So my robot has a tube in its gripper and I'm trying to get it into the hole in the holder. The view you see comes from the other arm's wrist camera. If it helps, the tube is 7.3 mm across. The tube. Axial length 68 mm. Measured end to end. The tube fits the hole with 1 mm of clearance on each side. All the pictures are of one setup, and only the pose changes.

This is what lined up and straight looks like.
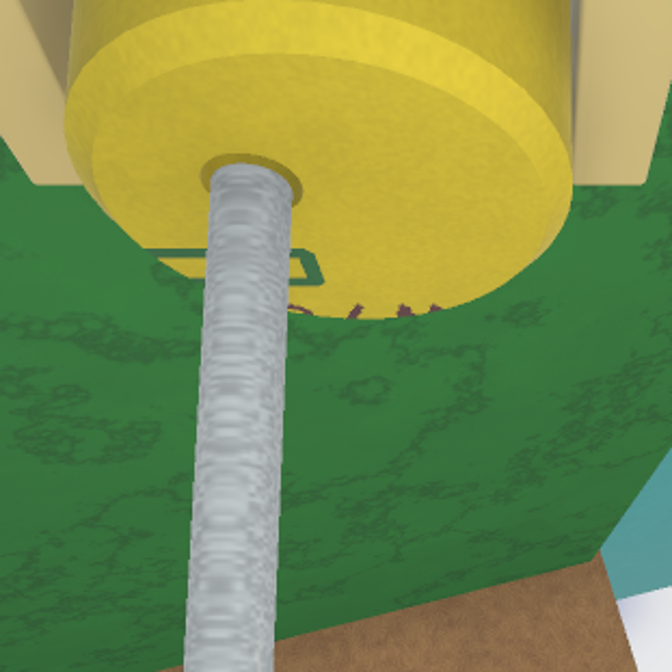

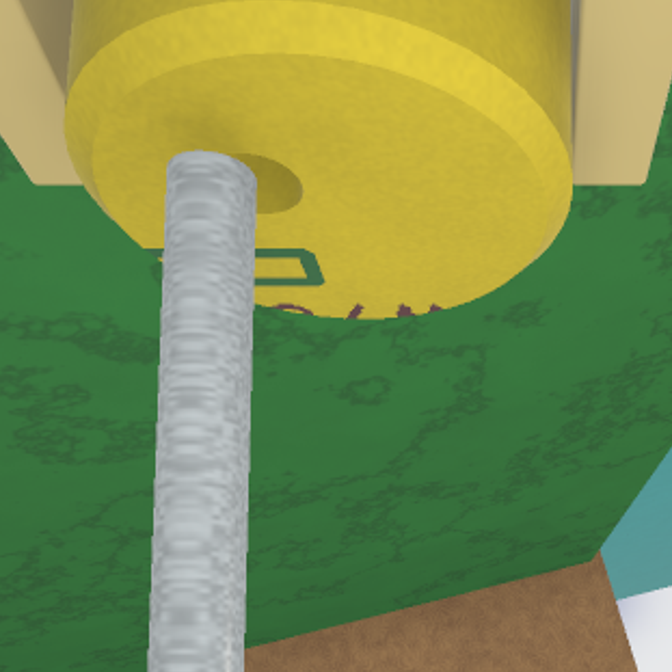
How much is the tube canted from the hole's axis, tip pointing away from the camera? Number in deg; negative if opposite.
-2
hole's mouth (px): (252, 184)
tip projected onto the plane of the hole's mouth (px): (214, 137)

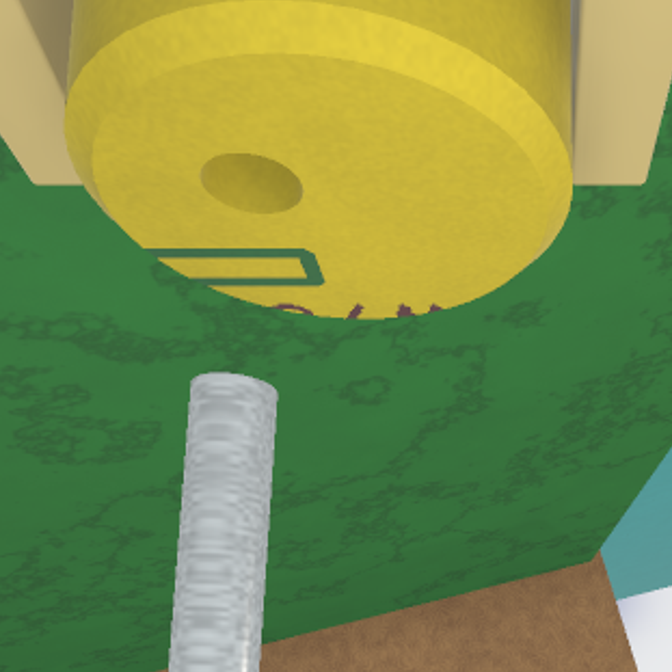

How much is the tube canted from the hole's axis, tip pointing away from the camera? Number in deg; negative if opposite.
-2
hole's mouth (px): (252, 184)
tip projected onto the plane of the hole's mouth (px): (245, 175)

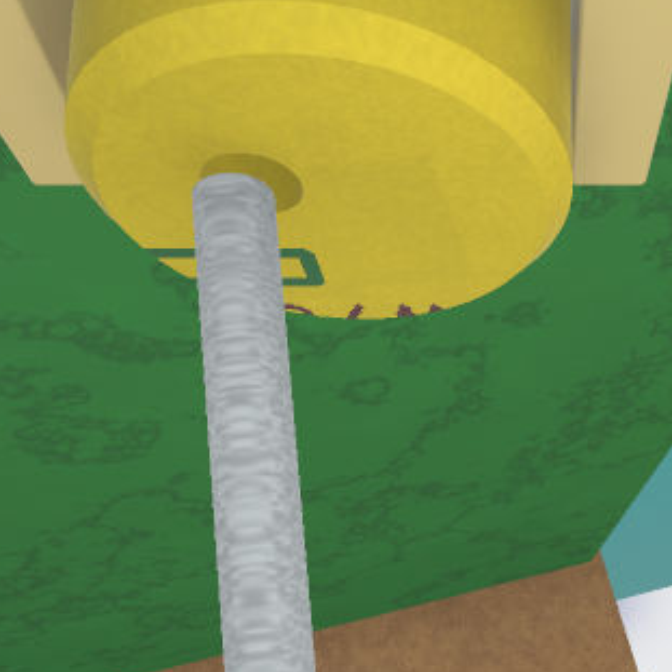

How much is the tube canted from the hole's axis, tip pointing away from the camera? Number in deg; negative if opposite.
3
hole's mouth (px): (252, 184)
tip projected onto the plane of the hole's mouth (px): (234, 177)

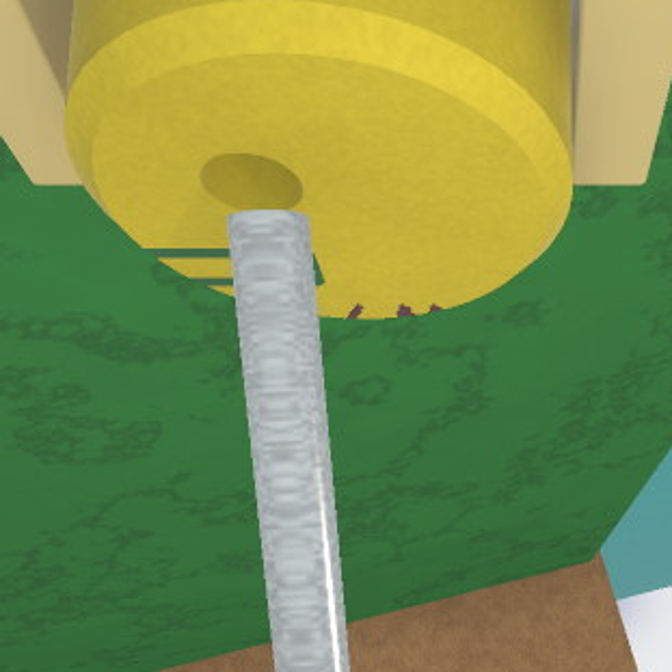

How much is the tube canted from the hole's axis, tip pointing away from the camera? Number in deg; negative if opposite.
-20
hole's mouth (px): (252, 184)
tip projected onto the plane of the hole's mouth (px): (270, 176)

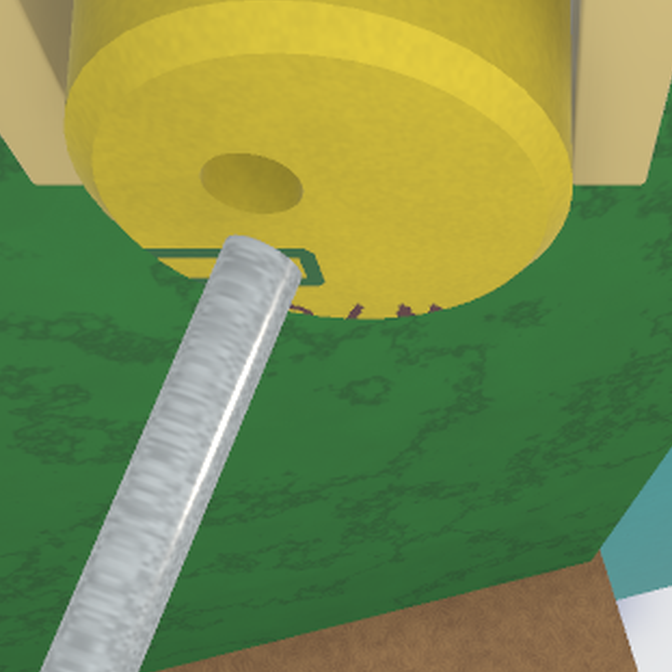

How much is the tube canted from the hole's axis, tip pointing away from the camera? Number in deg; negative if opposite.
-7
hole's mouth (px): (252, 184)
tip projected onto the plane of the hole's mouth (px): (267, 189)

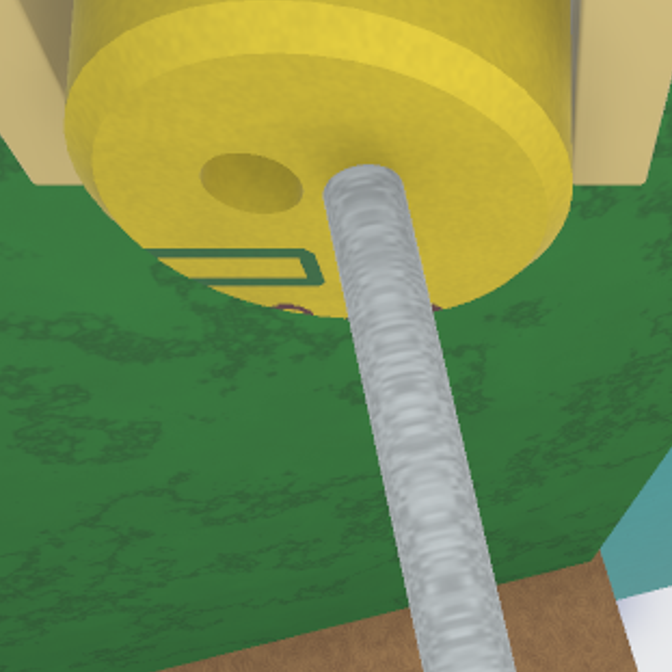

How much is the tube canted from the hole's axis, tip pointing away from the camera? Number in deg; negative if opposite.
6
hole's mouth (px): (252, 184)
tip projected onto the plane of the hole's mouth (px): (364, 171)

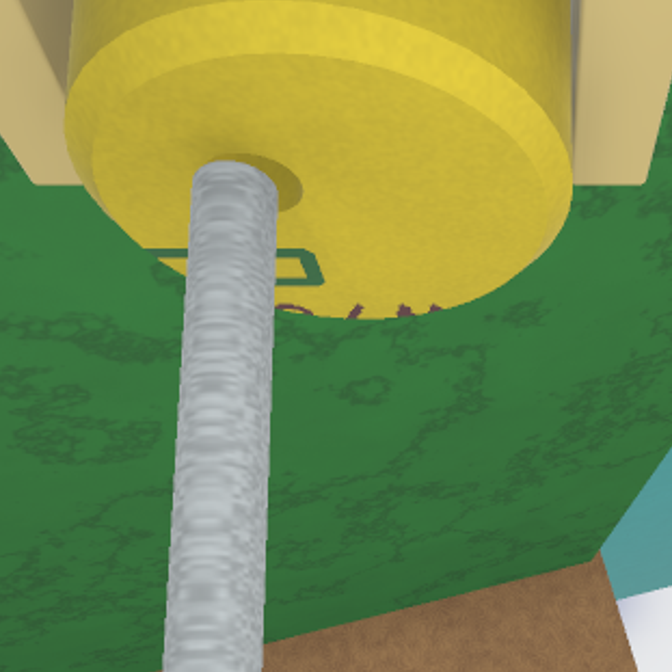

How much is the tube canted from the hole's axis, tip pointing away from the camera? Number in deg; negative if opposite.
6
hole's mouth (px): (252, 184)
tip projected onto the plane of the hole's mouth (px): (237, 160)
